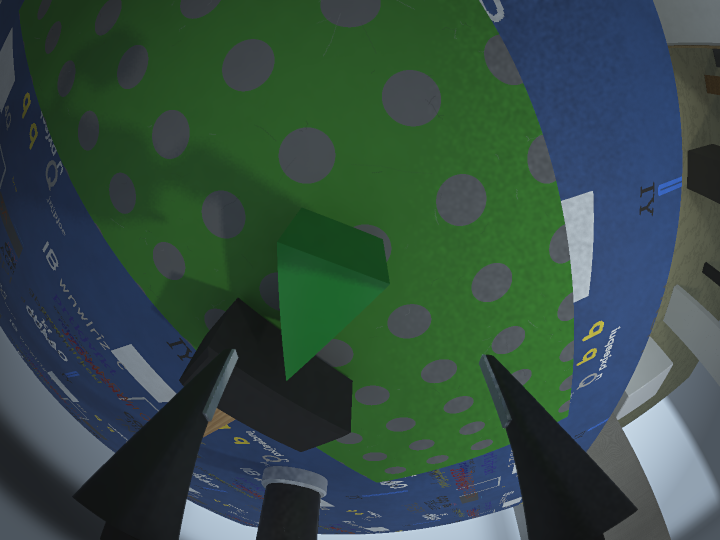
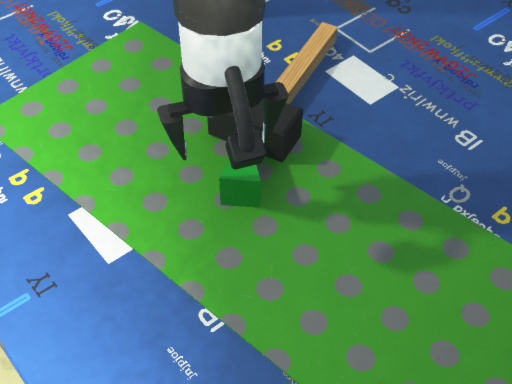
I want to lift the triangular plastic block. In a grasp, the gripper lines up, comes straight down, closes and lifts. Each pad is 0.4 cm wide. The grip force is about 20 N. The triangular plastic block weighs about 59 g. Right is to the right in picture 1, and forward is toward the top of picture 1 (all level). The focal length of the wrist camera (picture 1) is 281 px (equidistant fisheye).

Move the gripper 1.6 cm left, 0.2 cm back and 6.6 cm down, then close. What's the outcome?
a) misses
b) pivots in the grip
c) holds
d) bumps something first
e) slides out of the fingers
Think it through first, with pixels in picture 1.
Open fingertips: [256, 263] and [407, 267]
Their height above the table: 0.4 cm
Way in: clear.
The fingers overlap it by 3.9 cm from their tips.
Width at the pads: 3.3 cm
Once gripped, the pads press on it about 15° from head-on.
Weight: about 59 g
Center of mass: [320, 284], 0.3 cm horizontally from the middle of where it's gripped
The pads can hold that.
Answer: c

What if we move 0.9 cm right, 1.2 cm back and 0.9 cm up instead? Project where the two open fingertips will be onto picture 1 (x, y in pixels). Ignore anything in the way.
[263, 399] and [499, 398]

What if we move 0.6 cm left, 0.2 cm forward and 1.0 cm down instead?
[231, 327] and [457, 334]

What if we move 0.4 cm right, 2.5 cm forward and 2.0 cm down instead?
[250, 258] and [487, 263]
